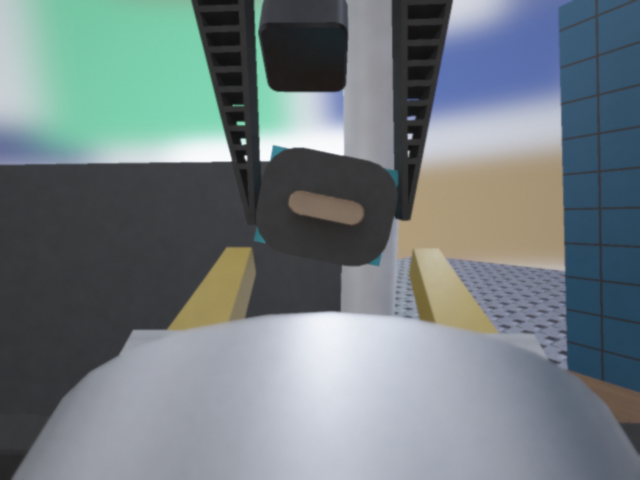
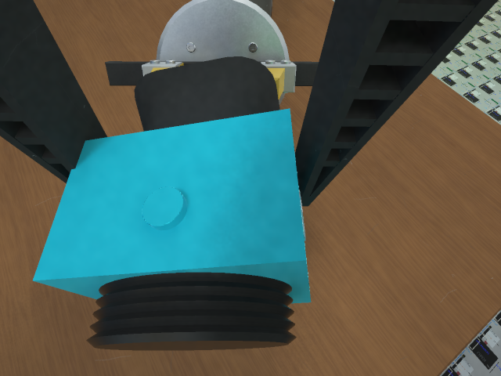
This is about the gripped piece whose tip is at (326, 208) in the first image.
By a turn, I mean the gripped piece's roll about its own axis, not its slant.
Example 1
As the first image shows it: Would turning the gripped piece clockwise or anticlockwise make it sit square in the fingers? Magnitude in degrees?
13.4° anticlockwise
